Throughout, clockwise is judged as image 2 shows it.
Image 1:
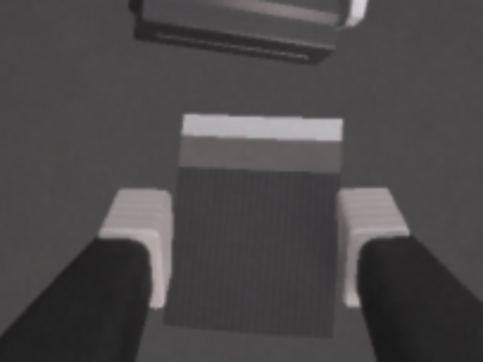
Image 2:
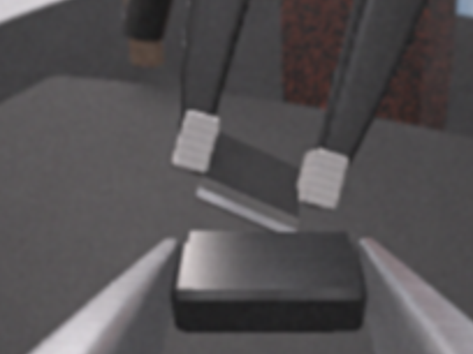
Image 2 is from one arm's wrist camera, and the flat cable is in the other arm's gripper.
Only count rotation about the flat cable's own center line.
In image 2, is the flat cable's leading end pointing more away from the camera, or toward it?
Toward
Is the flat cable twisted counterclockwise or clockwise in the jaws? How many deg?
Clockwise, 7°
